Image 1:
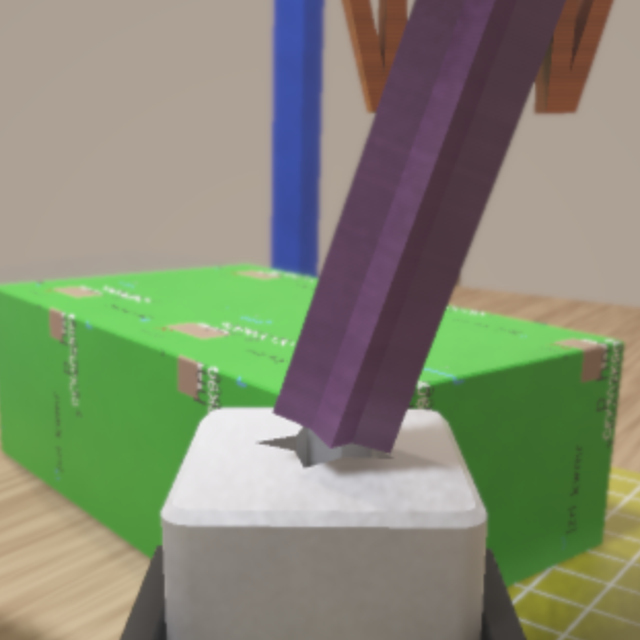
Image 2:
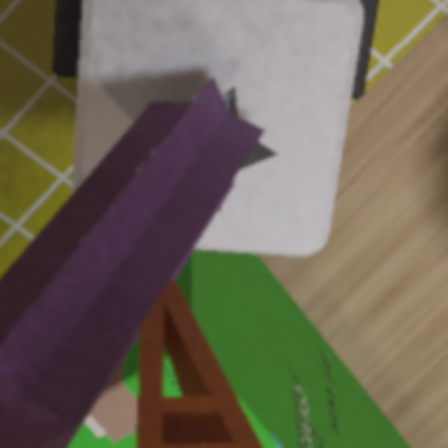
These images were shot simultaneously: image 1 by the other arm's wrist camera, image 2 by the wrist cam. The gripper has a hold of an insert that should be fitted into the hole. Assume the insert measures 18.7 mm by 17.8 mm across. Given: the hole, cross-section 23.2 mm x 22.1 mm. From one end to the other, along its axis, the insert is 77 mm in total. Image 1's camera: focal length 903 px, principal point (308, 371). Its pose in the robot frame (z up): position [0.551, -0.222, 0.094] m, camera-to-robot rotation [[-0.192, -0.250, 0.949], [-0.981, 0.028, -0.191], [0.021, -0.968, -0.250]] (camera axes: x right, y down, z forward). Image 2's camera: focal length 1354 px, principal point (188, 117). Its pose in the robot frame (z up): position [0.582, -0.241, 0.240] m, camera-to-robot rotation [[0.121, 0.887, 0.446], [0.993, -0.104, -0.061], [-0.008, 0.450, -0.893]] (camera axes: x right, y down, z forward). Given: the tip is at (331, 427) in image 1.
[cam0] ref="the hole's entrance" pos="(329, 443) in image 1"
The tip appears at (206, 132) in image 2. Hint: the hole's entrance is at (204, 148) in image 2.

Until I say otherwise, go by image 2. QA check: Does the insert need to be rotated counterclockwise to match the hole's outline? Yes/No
No

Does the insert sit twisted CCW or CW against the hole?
It sits twisted 16° CCW.

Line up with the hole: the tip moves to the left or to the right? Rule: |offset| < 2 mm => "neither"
neither

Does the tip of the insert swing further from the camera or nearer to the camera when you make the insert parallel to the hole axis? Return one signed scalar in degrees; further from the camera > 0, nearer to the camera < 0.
-3

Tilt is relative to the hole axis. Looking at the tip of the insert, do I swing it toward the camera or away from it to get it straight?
Toward

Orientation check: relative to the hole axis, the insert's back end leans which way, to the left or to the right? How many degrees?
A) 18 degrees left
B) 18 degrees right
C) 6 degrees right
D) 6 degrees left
A

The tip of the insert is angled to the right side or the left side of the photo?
It is angled to the right side.

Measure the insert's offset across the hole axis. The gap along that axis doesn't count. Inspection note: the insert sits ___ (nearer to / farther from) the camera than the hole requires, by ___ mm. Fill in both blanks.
Nearer to, 5 mm

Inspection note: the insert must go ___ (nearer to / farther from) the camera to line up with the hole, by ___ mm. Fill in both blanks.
Farther from, 5 mm
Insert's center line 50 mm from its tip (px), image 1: (450, 102)
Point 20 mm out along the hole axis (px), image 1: (330, 319)
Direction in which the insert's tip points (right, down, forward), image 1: [-0.32, 0.91, 0.25]
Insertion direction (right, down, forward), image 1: [0.00, 0.97, 0.25]
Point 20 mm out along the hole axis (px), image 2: (207, 212)
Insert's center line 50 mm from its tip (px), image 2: (87, 293)
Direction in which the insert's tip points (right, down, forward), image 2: [0.31, -0.39, 0.87]
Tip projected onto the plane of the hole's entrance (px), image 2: (205, 119)
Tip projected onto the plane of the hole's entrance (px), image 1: (331, 454)
